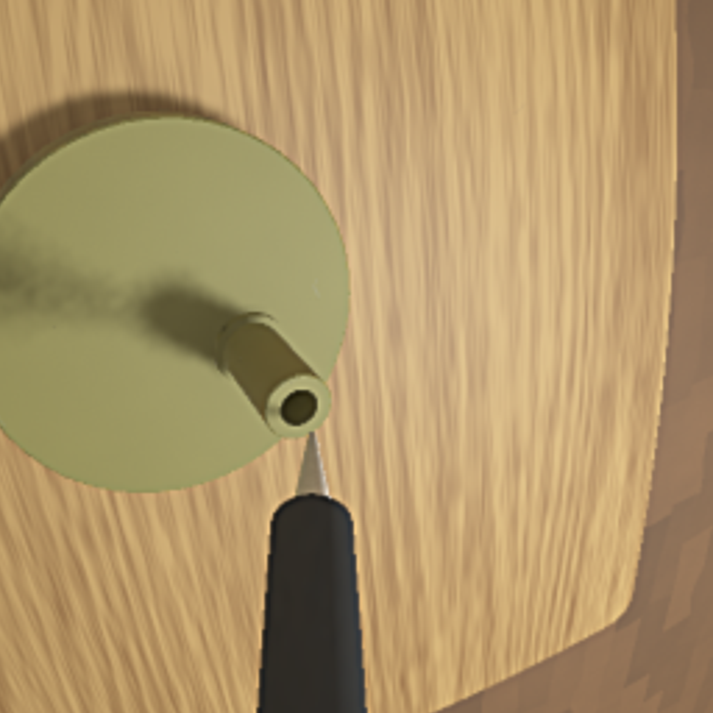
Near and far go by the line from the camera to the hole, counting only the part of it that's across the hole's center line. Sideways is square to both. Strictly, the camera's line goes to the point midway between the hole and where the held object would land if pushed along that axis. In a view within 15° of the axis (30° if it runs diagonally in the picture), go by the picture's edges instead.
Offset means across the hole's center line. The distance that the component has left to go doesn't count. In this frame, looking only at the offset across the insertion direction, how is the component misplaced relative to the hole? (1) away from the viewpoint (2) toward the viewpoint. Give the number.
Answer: 1
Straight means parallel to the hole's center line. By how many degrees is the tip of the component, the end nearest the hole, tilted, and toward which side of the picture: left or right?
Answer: 19° to the right
